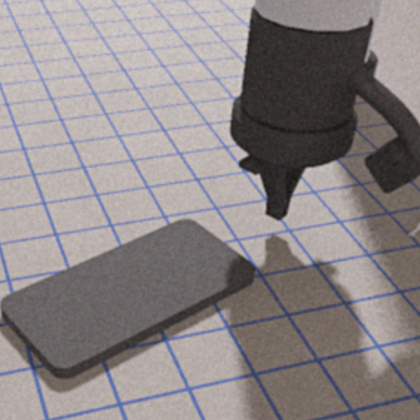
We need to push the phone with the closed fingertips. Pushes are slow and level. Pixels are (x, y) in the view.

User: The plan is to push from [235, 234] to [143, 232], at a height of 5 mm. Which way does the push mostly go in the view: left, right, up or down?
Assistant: left

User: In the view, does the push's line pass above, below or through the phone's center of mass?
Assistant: Above it

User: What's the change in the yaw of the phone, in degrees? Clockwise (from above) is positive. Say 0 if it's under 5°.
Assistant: -23
